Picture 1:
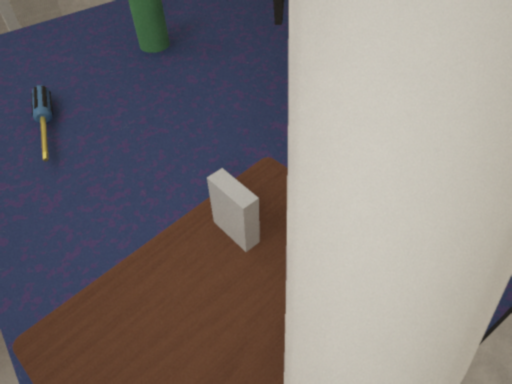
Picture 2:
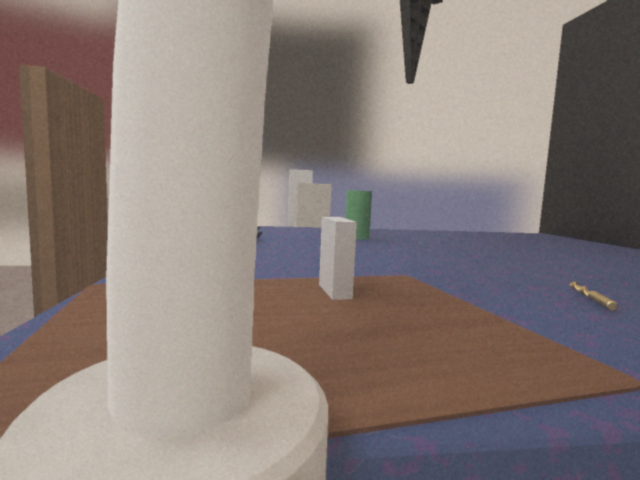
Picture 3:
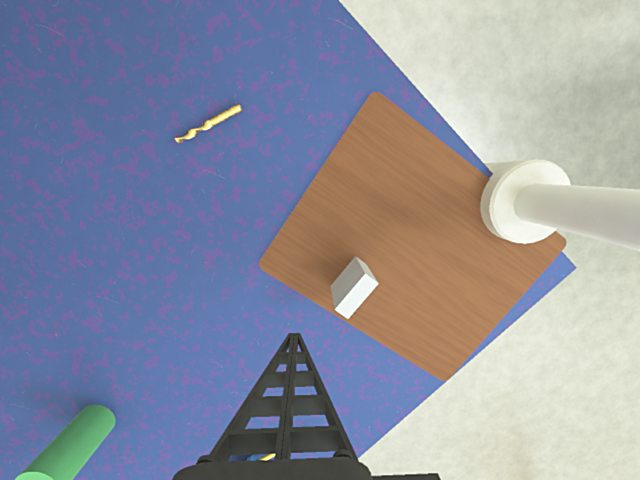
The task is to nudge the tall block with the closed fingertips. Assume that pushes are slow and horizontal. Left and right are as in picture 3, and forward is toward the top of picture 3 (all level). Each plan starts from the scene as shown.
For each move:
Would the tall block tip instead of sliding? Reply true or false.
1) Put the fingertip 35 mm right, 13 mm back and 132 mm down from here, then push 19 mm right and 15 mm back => true
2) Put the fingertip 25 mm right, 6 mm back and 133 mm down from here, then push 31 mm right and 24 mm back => true
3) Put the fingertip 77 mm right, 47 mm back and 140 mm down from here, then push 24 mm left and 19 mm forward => true
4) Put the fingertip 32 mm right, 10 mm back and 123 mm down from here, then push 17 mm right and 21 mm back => true
